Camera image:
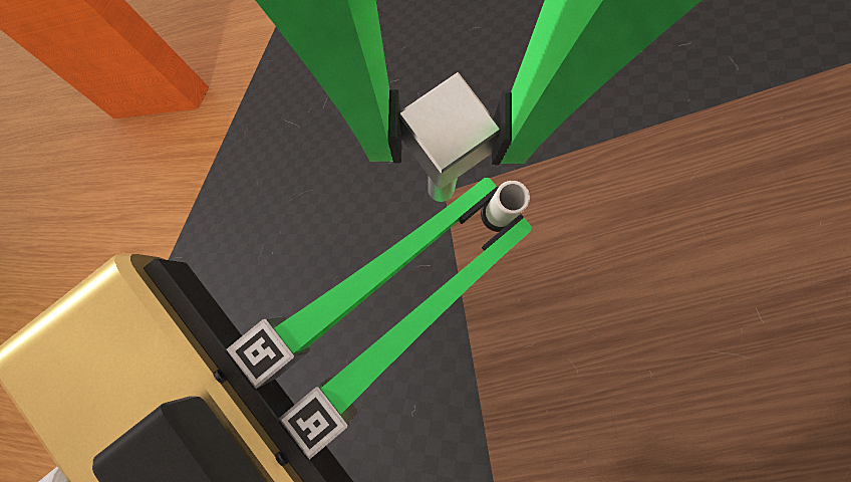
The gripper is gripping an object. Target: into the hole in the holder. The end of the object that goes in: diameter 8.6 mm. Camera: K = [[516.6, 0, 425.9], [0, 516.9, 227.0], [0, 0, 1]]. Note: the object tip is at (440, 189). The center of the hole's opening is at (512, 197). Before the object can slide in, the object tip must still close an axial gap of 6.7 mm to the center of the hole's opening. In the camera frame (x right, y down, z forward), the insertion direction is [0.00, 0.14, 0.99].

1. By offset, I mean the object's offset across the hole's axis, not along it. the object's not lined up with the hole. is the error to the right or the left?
to the left
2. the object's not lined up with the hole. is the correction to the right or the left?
to the right
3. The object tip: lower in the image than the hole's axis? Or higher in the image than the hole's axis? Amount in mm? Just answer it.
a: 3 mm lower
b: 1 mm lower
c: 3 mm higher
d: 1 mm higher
d
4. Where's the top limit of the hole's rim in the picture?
(512, 183)
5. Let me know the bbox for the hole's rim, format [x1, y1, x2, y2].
[499, 183, 526, 210]
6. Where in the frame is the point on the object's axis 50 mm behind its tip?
(447, 141)
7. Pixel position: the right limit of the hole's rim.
(526, 197)
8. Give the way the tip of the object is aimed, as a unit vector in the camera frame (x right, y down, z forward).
[0.00, 0.14, 0.99]
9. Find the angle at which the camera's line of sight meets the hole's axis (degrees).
15.0 degrees
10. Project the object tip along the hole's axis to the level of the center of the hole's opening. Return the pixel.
(440, 193)
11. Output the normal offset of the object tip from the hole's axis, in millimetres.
24 mm
